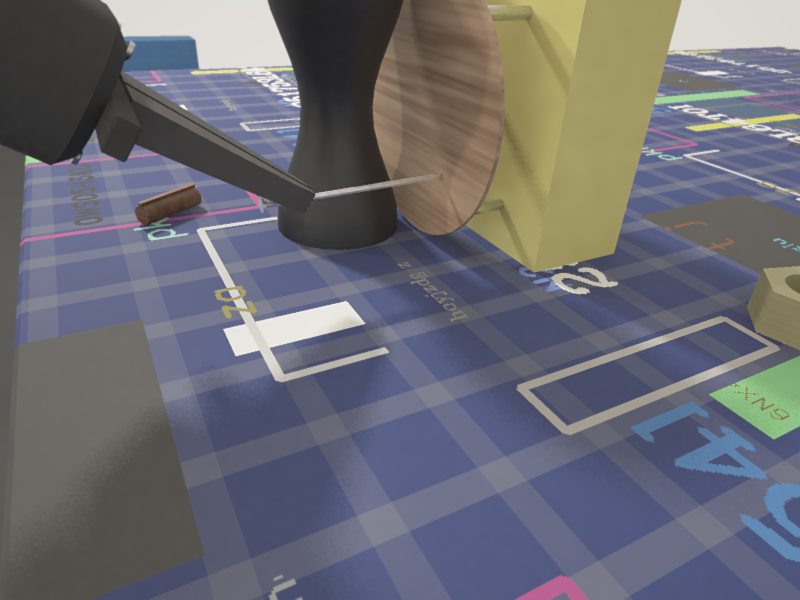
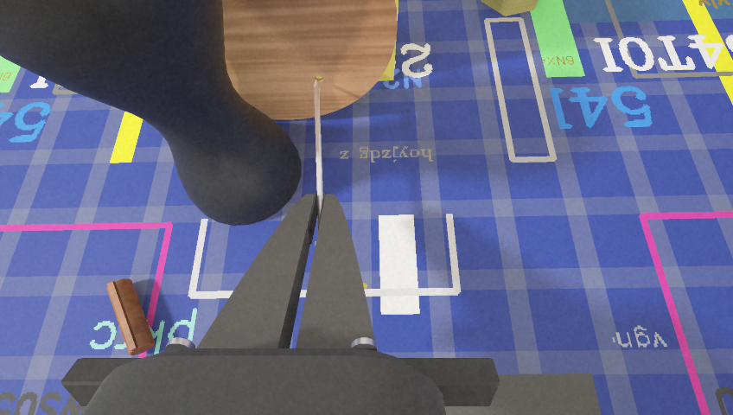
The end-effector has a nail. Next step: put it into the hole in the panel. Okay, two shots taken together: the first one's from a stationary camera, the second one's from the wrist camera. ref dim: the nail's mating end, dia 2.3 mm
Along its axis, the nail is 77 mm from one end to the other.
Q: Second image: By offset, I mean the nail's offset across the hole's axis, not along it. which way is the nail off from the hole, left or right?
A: left
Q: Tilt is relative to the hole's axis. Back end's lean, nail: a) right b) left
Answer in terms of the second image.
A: a
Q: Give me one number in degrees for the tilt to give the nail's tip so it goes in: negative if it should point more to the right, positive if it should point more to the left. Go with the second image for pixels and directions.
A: -4°
